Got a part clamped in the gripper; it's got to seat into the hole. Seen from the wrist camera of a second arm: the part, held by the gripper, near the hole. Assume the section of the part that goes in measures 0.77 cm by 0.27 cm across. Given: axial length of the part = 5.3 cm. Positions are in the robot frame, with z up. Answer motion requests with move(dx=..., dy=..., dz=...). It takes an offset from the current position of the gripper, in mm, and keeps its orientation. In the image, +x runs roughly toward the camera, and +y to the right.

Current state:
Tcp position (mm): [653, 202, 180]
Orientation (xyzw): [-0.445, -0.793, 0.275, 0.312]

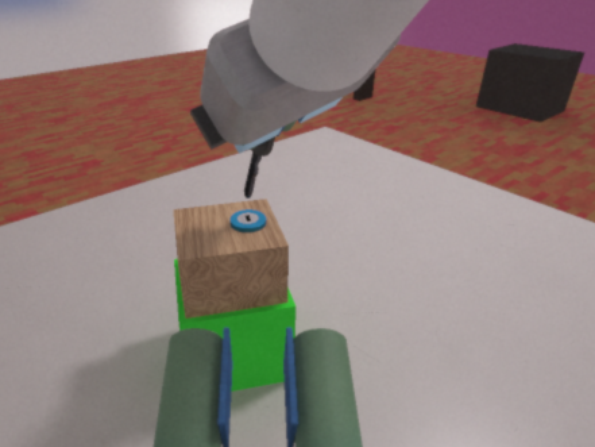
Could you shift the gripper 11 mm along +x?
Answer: move(dx=11, dy=0, dz=0)
